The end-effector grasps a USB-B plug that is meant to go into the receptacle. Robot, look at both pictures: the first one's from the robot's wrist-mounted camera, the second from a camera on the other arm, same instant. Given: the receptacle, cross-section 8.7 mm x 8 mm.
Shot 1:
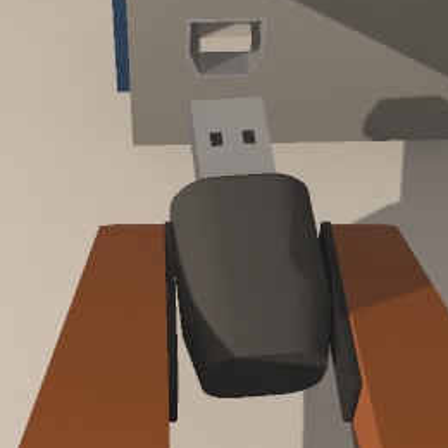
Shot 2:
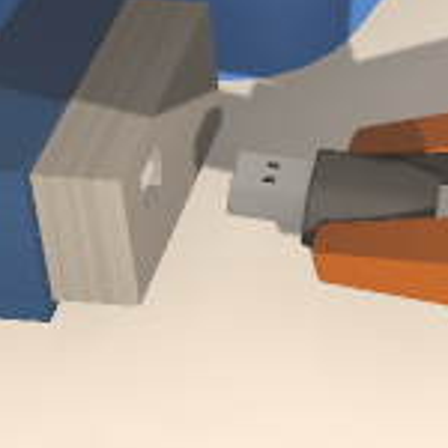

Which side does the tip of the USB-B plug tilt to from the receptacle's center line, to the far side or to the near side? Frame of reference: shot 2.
near side
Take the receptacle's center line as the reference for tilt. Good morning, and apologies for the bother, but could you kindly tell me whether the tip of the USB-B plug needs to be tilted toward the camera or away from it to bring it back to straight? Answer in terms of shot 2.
Away
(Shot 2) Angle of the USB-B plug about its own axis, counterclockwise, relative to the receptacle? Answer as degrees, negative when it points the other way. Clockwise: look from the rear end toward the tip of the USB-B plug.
-1
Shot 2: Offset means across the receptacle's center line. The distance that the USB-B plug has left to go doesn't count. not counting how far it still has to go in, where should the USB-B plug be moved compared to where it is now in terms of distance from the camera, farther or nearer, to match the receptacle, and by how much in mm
farther, 1 mm
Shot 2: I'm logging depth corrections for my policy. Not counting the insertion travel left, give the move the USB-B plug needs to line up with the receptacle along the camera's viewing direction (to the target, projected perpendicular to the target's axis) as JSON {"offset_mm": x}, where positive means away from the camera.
{"offset_mm": 1}
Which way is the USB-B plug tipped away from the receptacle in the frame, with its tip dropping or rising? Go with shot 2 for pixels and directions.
rising
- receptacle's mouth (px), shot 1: (225,48)
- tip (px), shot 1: (223,117)
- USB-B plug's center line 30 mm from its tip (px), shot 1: (261,358)
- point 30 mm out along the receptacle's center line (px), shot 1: (240,231)
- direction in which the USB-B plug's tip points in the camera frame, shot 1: [-0.08, -0.87, 0.49]
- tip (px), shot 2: (232,184)
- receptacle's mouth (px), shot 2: (151,178)
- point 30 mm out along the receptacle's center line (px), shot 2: (340,192)
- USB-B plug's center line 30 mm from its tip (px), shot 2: (423,213)
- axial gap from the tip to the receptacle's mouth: 13 mm
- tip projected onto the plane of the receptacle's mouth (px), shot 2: (149,178)
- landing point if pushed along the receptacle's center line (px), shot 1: (217,44)
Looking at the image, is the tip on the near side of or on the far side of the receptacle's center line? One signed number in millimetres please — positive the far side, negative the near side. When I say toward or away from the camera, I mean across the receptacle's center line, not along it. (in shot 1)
-1
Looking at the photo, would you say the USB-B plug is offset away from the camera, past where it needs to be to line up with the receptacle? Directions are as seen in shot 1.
No
